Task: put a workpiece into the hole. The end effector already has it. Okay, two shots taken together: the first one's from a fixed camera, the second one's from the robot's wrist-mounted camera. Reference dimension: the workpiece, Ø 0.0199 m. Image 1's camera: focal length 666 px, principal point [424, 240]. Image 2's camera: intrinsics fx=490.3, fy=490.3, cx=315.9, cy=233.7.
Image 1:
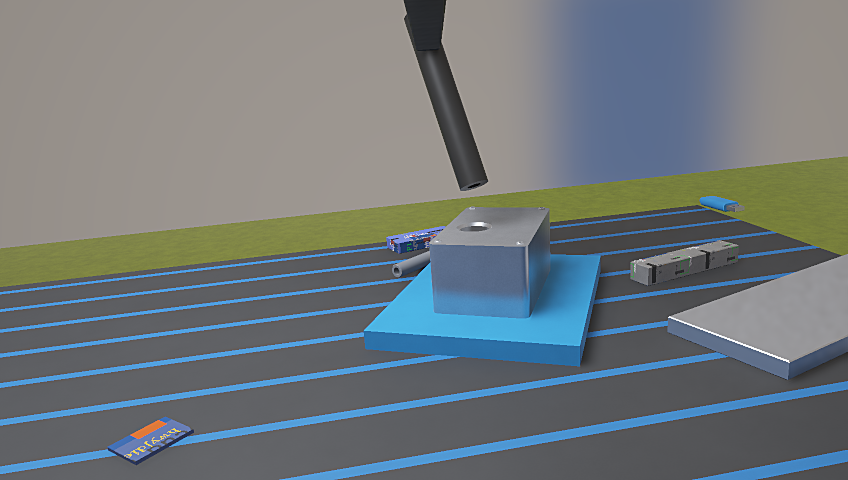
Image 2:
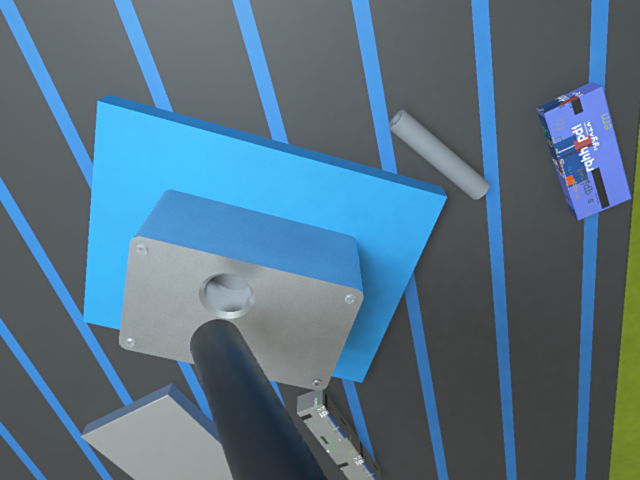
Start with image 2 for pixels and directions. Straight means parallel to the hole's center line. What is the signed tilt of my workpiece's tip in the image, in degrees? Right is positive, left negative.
-17°
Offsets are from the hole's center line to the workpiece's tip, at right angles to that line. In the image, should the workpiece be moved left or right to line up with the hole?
Left
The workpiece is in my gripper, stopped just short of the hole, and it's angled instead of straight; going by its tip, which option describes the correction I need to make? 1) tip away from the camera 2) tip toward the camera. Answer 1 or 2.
2
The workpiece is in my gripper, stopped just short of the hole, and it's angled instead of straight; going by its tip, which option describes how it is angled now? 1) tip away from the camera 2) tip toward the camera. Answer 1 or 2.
1
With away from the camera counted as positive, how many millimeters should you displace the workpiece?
-1.1 mm
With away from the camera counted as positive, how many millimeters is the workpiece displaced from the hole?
1.1 mm
